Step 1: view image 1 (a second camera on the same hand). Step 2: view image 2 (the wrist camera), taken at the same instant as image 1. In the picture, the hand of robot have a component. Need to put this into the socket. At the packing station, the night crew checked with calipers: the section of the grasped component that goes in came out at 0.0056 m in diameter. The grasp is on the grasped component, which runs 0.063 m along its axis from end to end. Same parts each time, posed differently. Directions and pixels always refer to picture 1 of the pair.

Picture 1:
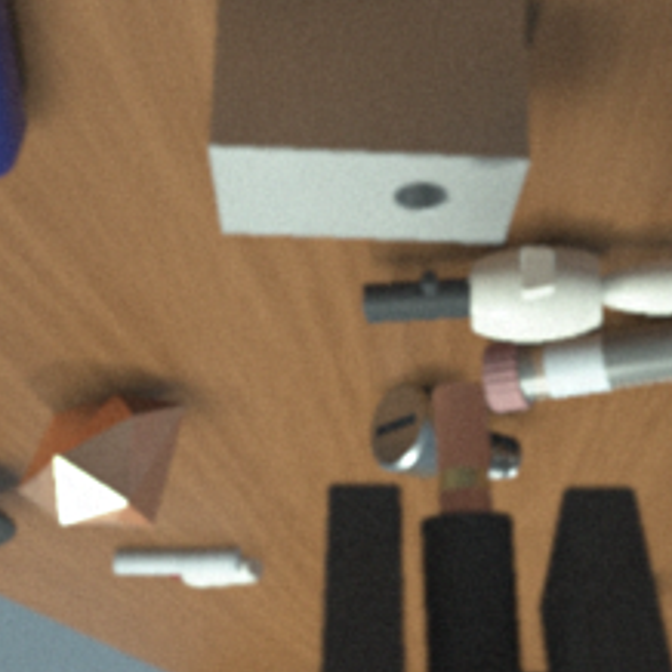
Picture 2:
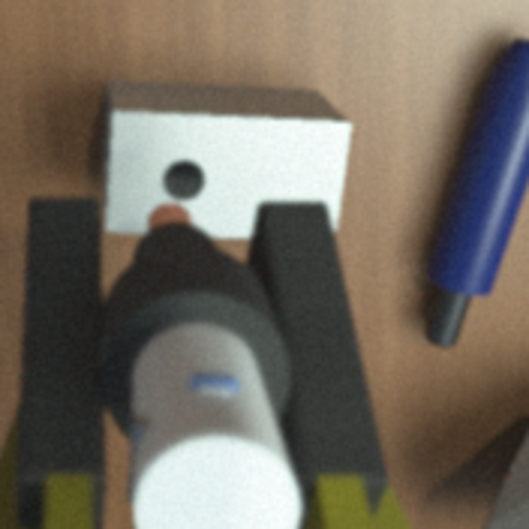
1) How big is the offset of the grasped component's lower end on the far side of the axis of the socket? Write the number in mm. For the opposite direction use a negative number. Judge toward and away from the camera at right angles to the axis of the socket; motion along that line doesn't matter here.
2
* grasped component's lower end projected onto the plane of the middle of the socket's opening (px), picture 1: (457, 205)
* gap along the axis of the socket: 22 mm

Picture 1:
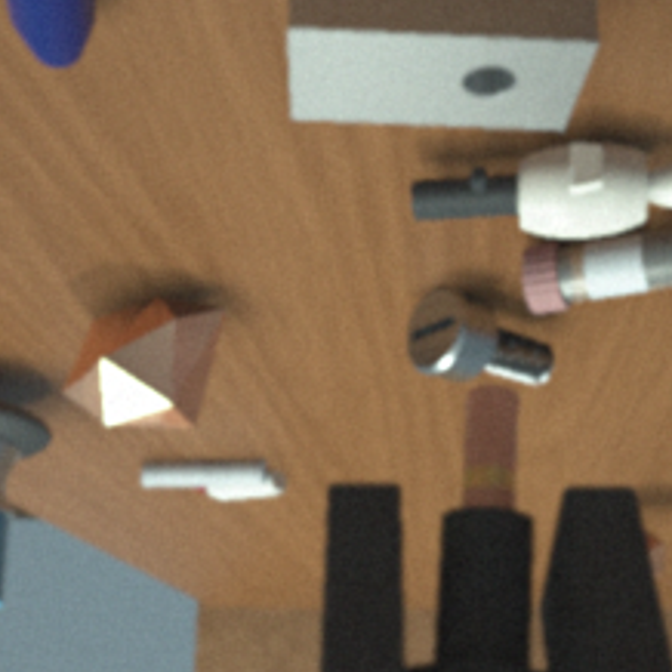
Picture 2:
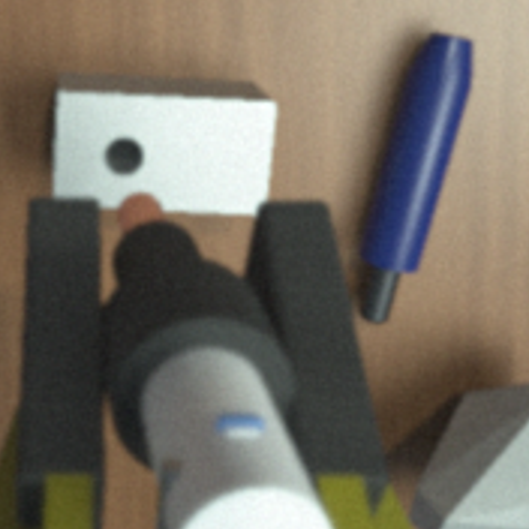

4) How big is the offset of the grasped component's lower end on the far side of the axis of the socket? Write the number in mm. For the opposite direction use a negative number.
1
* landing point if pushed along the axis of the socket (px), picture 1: (489, 89)
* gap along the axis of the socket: 36 mm

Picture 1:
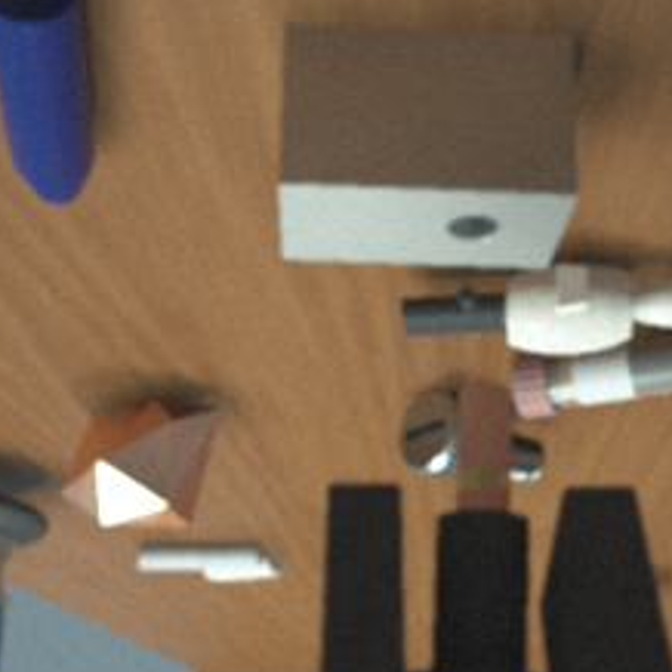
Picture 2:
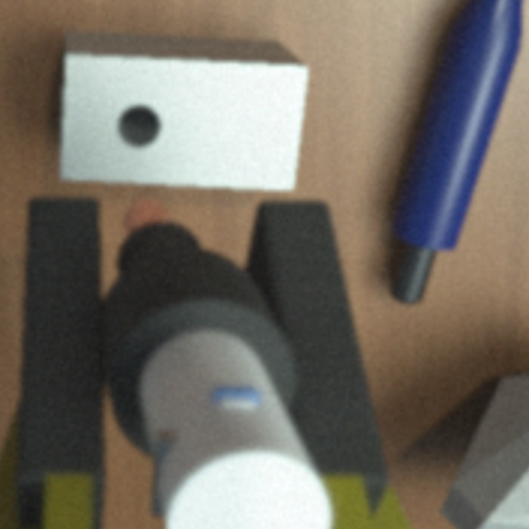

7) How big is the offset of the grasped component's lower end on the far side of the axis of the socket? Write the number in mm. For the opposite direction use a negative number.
-6
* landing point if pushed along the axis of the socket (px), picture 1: (483, 202)
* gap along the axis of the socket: 22 mm

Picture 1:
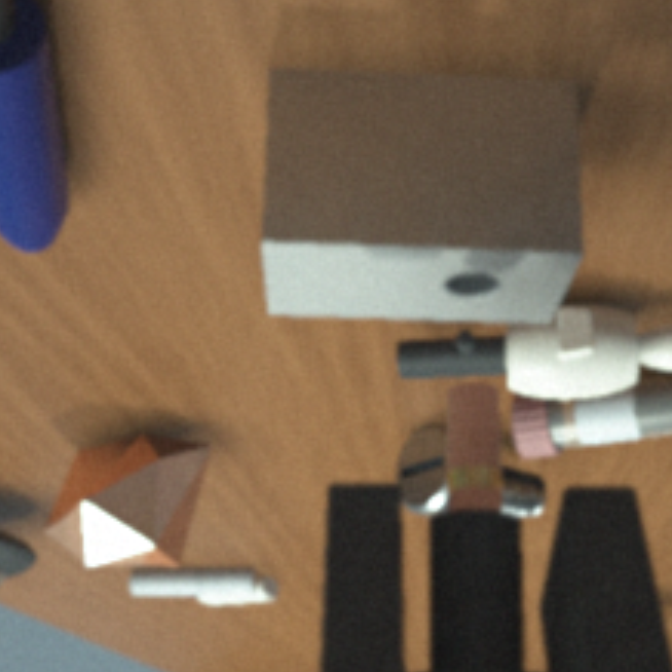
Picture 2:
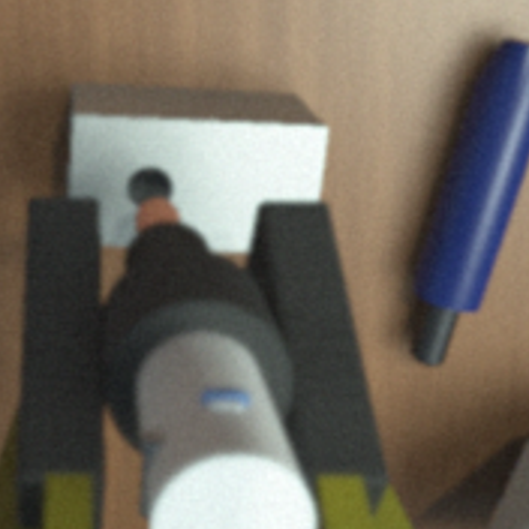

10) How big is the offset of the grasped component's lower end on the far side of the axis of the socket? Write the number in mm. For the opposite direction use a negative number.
0
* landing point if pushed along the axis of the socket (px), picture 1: (471, 285)
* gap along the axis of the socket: 12 mm

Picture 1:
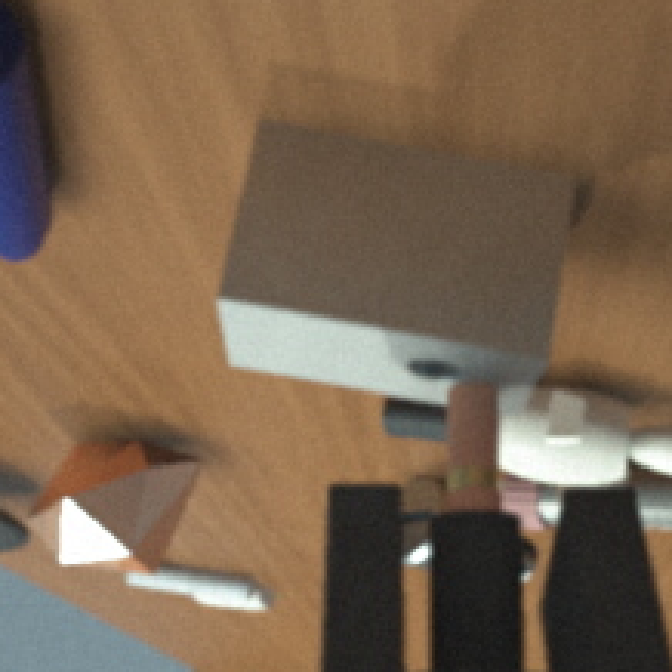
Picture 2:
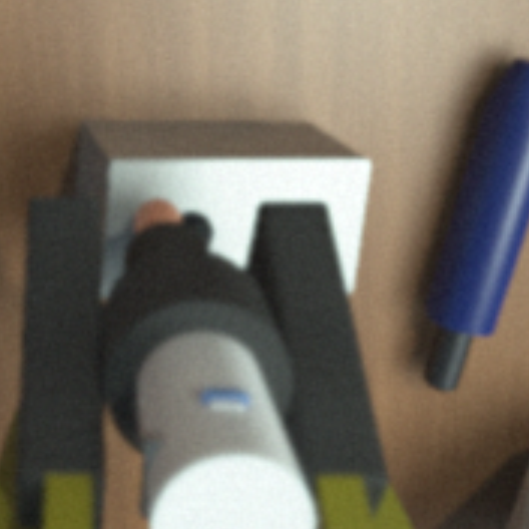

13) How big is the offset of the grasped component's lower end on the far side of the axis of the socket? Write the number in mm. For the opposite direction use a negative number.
2
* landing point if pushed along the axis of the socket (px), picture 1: (473, 385)
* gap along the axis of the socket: 1 mm

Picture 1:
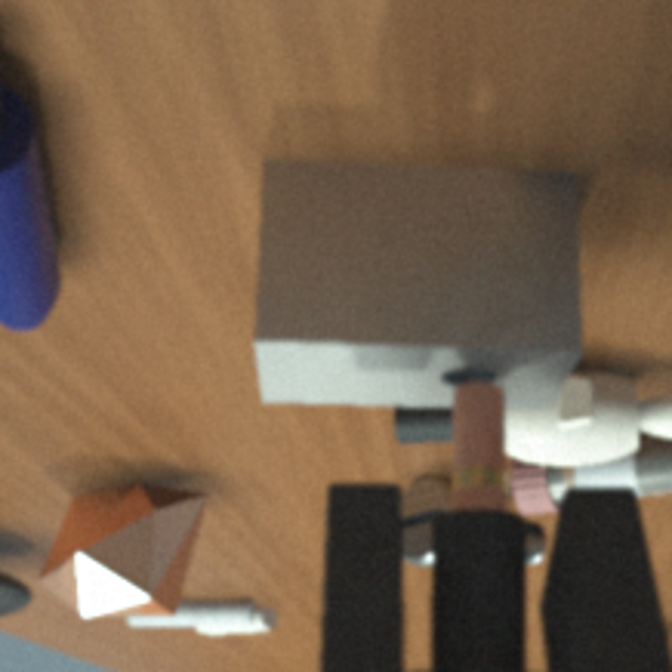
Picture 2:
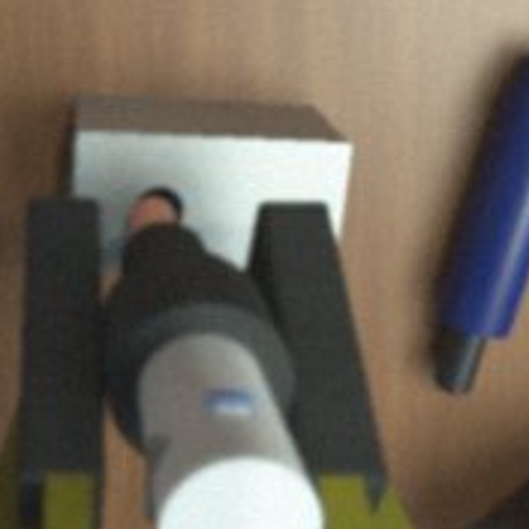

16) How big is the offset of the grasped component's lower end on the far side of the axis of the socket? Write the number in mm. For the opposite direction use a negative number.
0
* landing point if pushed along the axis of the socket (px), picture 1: (479, 376)
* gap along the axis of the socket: 2 mm
